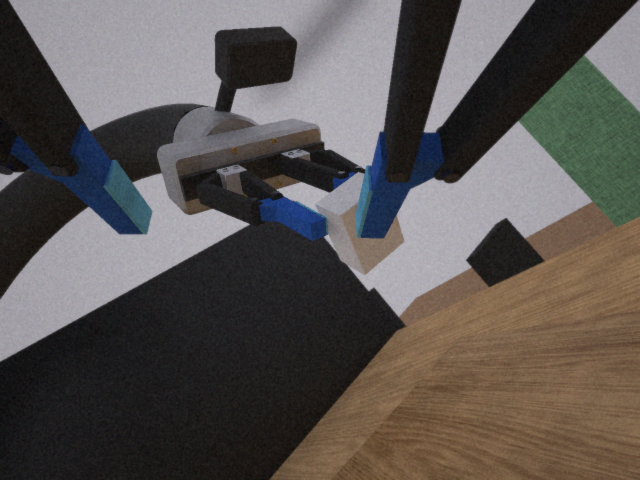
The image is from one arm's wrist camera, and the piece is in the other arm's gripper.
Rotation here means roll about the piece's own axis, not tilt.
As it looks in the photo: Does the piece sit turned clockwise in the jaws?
No

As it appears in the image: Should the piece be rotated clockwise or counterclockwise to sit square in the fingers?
Clockwise
